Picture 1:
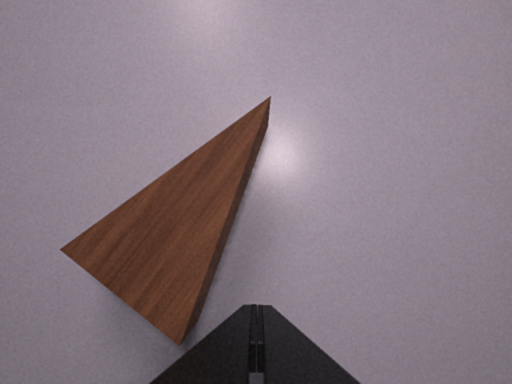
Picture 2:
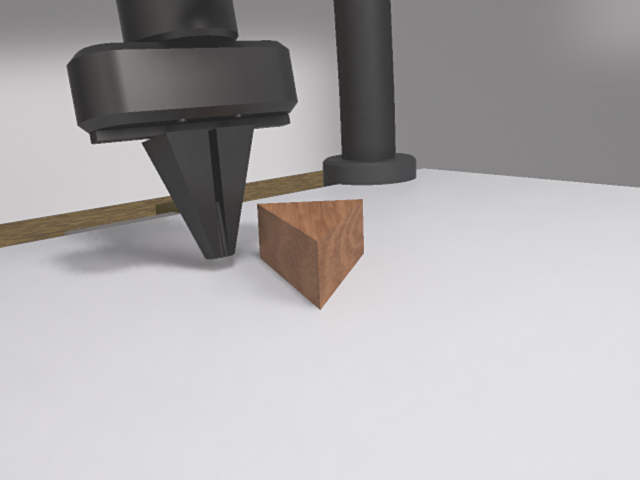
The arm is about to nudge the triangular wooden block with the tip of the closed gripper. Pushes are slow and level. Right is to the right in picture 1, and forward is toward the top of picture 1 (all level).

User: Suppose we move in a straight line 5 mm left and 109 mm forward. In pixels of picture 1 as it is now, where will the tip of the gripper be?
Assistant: (247, 102)

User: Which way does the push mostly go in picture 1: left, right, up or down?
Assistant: up

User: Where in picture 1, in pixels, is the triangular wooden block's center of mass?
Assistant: (183, 225)

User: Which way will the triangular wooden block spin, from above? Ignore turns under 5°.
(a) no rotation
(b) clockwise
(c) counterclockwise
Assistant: c
